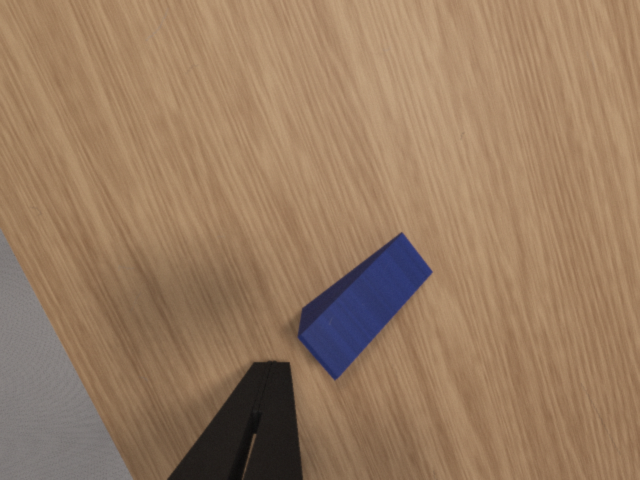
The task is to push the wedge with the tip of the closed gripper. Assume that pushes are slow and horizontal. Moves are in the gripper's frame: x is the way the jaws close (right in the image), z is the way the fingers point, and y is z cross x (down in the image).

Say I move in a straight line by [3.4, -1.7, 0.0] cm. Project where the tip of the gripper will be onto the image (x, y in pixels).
[339, 337]

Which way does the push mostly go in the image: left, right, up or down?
right

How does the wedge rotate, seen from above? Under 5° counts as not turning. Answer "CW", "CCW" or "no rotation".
CCW

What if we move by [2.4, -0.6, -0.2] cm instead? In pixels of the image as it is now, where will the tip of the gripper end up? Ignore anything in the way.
[320, 359]
